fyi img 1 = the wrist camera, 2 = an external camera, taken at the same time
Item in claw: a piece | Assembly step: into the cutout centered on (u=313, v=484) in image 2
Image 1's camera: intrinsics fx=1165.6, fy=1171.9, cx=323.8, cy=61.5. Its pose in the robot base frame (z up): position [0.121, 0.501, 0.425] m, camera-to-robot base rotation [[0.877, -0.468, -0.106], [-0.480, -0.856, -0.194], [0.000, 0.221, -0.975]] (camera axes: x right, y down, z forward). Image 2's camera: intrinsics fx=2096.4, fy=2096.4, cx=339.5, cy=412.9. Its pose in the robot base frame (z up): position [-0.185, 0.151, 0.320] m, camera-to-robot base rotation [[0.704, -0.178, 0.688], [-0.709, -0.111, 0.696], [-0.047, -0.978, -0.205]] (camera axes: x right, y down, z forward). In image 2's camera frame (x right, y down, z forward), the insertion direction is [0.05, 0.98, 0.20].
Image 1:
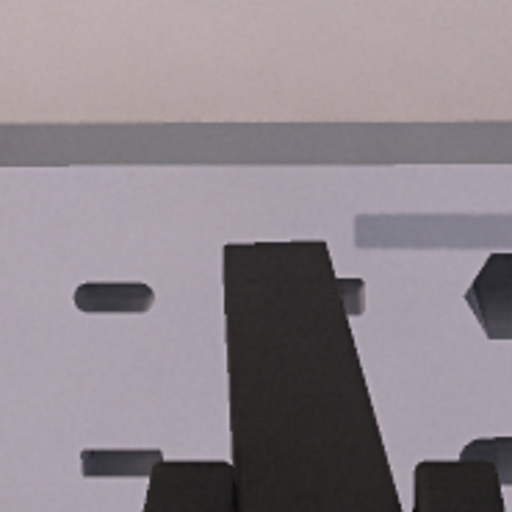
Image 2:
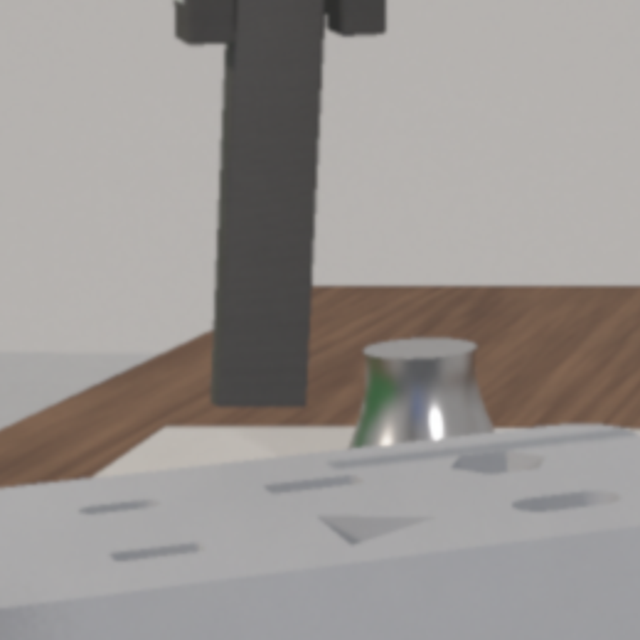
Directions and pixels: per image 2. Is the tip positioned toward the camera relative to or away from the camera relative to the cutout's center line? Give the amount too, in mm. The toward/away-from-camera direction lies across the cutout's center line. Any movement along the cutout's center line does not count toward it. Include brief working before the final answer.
Image 2: tip at (258, 403), cutout at (313, 484)
Image 1: tip at (275, 260), cutout at (315, 297)
Let g be the gap along the axis, d the offset away from image 2's camera, and s the offset to the right in image 2
s ≈ -9.6 mm
In image 2 it looks 15.7 mm out along the axis: 0.97 g + 0.24 d = 15.7
In image 1 it looks -5.9 mm out along the axis: 0.41 g - 0.89 d + 0.21 s = -5.9
Solving: g = 13.6 mm, d = 10.6 mm
So: away, 10.6 mm
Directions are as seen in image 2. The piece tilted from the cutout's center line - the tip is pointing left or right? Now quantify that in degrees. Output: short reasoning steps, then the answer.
Tip at (258, 403)
50 mm back along its center line: (270, 138)
If it were straight, that would be at (243, 138)
The difference has a component of 26.9 px right
At about 5.41 px/mm, that's 26.9 / 5.41 = 5.0 mm
Its tail end leans asin(5.0 / 50) = 6° that way, so its tip points left
So: left, 6°
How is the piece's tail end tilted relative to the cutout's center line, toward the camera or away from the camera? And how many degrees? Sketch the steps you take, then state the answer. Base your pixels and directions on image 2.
If it were straight, the piece would be seen about 79° from end-on
It's seen about 80° from end-on
Its tail end leans 80 - 79 = 1° away from the camera, so its tip points toward the camera
So: away, 1°
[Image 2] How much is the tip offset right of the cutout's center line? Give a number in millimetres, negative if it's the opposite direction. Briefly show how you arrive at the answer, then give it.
Tip at (258, 403), cutout at (313, 484)
Gap along the axis ≈ 13.6 mm
Pushed straight in, it lands at (262, 473)
Its miss has a component of 51.1 px left
Scale that way ≈ 5.31 px/mm
Offset = 51.1 / 5.31 = 9.6 mm
So: -9.6
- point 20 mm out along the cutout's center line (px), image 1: (314, 347)
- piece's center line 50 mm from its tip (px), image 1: (299, 412)
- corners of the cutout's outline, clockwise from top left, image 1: (265, 278), (365, 278), (365, 315), (265, 315)
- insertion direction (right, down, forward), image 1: [0.00, -0.22, 0.98]
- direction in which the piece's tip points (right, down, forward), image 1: [-0.10, -0.22, 0.97]
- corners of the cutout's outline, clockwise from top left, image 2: (261, 485), (355, 474), (366, 482), (271, 493)
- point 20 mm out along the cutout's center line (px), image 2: (308, 378)
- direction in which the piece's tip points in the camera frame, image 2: [-0.05, 0.98, 0.17]
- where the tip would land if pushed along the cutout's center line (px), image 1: (278, 231)
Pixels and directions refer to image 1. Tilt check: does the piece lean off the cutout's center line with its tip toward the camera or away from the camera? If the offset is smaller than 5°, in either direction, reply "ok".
ok
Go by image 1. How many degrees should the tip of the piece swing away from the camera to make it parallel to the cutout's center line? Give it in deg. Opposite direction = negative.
0
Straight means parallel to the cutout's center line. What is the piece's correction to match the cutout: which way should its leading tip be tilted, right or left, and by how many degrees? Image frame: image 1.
Right, 6 degrees
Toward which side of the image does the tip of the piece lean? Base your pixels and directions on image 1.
Left
